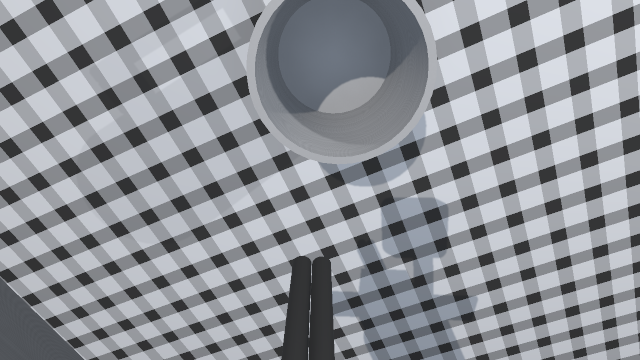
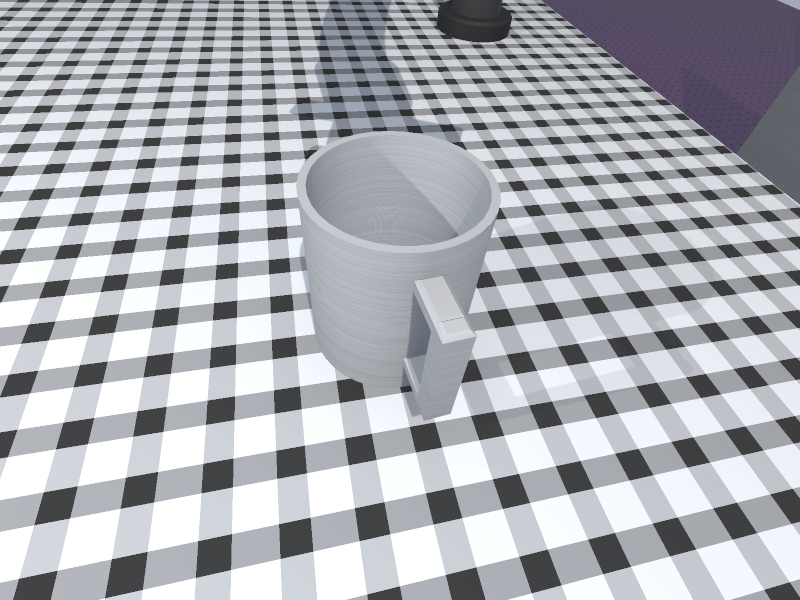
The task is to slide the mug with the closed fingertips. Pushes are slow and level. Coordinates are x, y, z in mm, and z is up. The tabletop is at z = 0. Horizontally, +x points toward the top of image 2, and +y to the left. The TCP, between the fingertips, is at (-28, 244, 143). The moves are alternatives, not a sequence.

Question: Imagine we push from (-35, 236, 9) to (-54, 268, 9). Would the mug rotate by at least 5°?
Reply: Yes

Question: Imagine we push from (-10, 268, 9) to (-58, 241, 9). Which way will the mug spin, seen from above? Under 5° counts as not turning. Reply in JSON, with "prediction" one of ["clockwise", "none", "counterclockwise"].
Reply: {"prediction": "clockwise"}

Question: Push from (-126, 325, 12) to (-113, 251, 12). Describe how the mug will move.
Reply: It slides, and turns counterclockwise by about 45° (seen from above).

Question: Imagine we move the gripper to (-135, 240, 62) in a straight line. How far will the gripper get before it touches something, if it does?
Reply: About 90 mm

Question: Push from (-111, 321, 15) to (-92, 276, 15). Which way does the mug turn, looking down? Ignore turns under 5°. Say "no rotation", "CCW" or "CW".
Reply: no rotation

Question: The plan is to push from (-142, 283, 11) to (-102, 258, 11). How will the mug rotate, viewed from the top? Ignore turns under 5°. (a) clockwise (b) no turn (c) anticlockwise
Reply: c

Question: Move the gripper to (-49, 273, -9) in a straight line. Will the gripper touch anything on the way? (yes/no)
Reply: yes

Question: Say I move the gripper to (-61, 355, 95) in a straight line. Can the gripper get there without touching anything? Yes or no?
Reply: Yes

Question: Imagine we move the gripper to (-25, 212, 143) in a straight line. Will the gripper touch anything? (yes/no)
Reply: no

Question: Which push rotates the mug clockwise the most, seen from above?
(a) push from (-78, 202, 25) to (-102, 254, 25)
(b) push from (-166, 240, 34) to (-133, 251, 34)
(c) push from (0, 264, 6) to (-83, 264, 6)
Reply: (a)

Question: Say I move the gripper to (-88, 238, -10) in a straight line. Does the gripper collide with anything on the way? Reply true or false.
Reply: true
